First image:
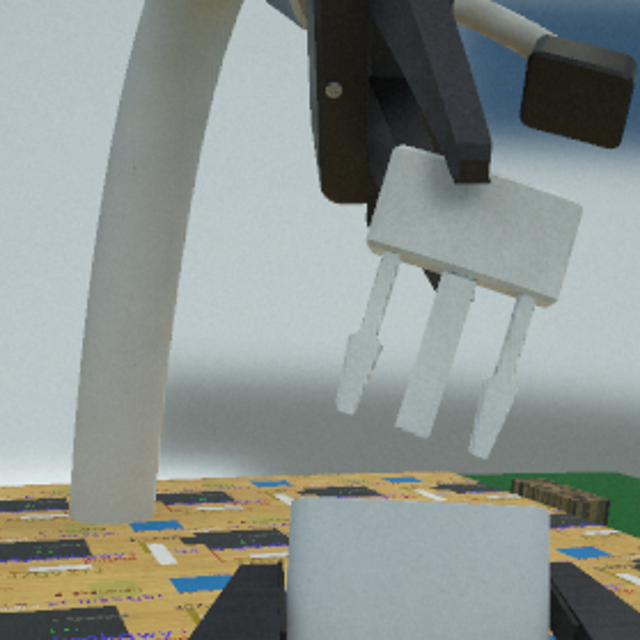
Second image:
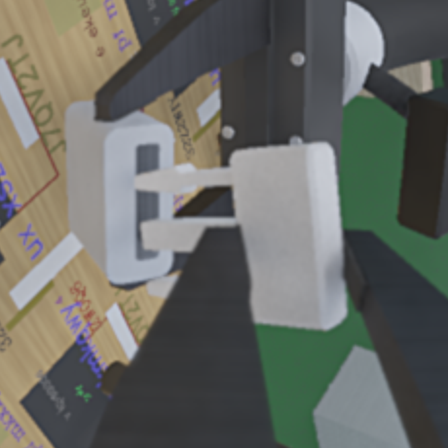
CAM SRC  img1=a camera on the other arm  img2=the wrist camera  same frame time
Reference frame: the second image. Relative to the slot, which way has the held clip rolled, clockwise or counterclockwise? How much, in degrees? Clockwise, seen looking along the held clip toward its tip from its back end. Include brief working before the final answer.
Across its tip, its midline runs from (143,174) to (157,291)
Matched to the slot, that would run from (141,174) to (158,291)
So it's rolled about 2° clockwise
Answer: Clockwise, 2 deg
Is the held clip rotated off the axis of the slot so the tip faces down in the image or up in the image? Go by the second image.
Down
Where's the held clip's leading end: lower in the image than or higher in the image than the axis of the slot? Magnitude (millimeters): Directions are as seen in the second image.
Lower, 1.6 mm
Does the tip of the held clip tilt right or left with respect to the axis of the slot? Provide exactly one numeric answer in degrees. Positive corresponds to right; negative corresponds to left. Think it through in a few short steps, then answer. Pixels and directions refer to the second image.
Tip at (150,233)
30 mm back along its center line: (250,235)
If it were straight, that would be at (207,286)
The difference has a component of 50.7 px right
At about 4.4 px/mm, that's 50.7 / 4.4 = 11.5 mm
Its back end leans asin(11.5 / 30) = 23° that way, so its tip points left
Answer: -23
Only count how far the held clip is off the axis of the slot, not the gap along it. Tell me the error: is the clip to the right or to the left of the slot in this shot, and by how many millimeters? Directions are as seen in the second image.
To the left, 5.8 millimeters
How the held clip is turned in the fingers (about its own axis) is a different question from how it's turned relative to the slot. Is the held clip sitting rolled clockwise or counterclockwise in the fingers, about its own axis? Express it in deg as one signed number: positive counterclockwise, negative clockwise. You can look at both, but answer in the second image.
12
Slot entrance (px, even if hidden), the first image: (423,512)
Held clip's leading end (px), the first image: (411,433)
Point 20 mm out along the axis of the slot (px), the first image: (423,400)
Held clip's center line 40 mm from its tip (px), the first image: (475,223)
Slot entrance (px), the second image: (147,203)
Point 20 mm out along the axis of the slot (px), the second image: (179,230)
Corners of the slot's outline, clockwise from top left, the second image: (135,144), (160,142), (159,257), (135,261)
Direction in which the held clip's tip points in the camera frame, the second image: [-0.70, 0.02, 0.72]
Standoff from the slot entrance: 15.9 mm
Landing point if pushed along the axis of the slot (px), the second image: (126,212)
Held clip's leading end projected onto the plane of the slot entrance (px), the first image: (409,519)
